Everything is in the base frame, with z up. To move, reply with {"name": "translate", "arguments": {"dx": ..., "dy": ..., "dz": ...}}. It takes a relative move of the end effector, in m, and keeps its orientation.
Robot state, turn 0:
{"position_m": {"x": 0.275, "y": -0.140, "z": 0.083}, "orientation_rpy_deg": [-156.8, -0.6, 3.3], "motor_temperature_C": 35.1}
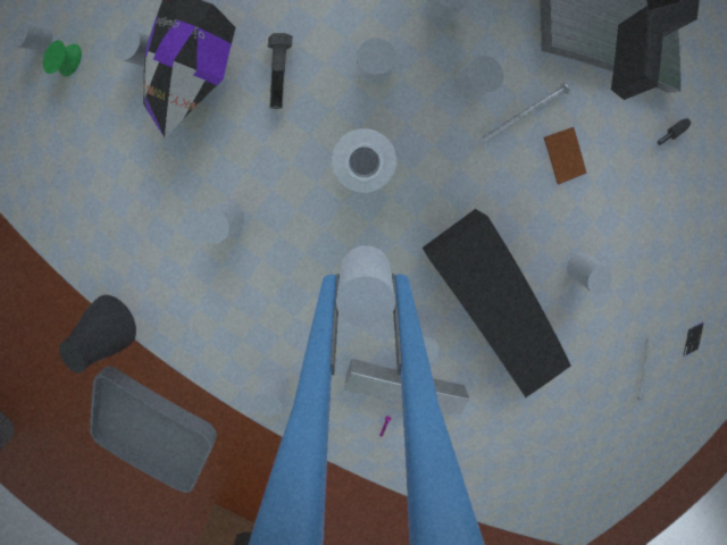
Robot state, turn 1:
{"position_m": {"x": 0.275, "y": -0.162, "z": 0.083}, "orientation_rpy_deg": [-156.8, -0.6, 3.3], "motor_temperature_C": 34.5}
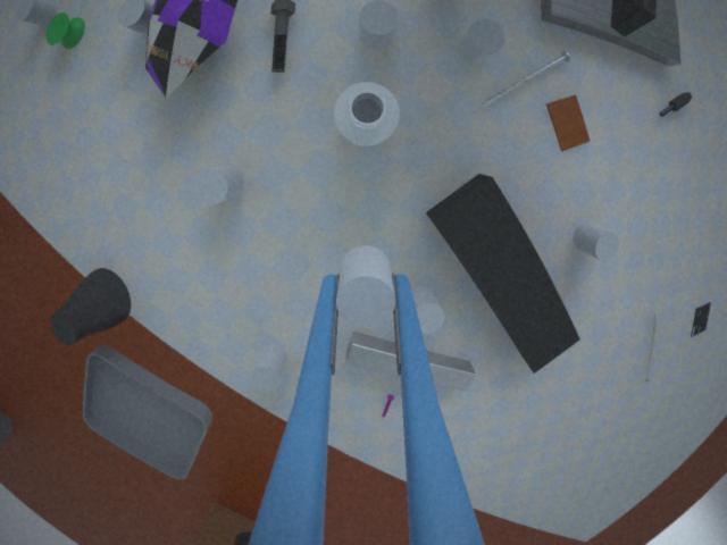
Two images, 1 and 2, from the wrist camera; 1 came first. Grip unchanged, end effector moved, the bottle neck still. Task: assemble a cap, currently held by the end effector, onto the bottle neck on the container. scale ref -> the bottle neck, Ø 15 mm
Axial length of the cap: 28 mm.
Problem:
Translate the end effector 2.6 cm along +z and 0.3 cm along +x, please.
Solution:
{"name": "translate", "arguments": {"dx": 0.003, "dy": 0.000, "dz": 0.026}}
